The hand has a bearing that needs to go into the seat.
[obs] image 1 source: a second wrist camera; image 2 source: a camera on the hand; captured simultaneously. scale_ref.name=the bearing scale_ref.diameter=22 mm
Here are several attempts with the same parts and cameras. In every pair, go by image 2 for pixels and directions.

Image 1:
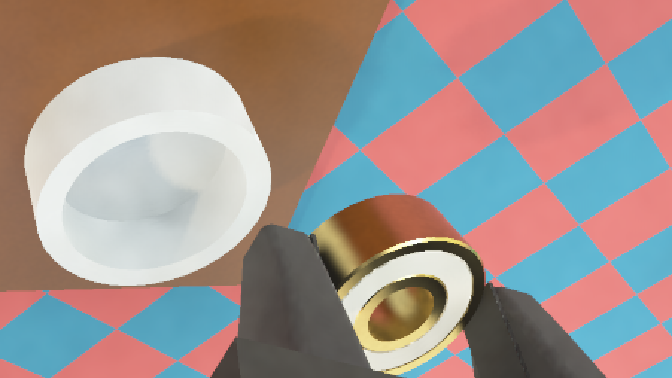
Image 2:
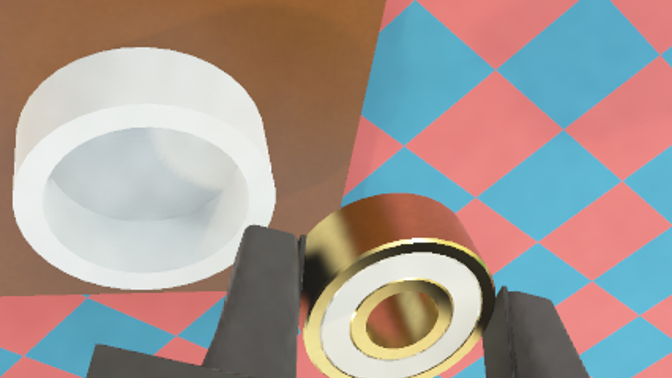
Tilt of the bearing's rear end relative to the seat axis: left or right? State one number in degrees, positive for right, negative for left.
5
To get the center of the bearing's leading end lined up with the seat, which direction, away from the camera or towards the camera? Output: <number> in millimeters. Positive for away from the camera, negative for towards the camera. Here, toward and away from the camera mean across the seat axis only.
-8.7
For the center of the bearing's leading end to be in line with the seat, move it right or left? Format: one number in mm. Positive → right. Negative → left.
-24.7
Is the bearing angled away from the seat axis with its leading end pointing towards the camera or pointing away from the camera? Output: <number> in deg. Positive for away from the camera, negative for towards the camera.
9
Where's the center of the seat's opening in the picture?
(148, 205)
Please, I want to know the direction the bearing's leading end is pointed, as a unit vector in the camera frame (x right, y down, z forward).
[-0.28, -0.62, 0.74]

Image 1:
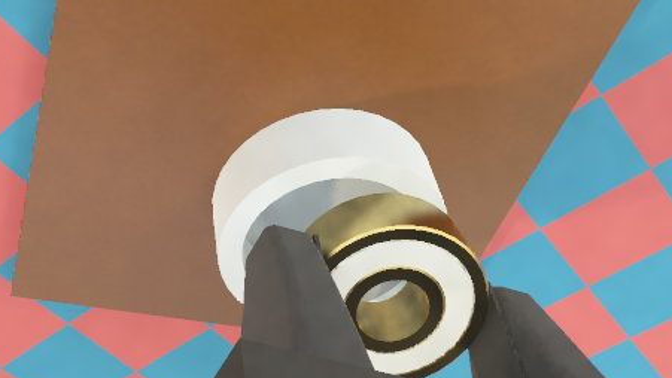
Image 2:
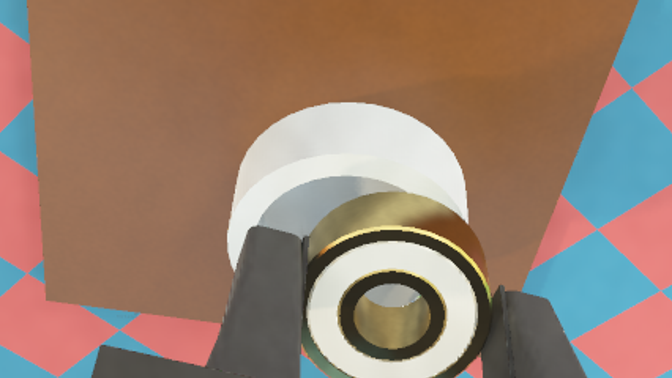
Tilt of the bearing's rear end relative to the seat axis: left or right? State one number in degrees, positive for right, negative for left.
-1
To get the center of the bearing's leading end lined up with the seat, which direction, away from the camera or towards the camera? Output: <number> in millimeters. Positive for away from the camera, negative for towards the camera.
-1.4
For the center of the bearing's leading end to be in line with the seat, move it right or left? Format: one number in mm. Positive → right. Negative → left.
-5.2
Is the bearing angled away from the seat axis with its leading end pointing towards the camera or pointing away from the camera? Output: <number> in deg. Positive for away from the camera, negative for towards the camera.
14
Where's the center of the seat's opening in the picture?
(349, 251)
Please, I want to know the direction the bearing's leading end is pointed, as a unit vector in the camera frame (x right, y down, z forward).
[0.01, -0.49, 0.87]
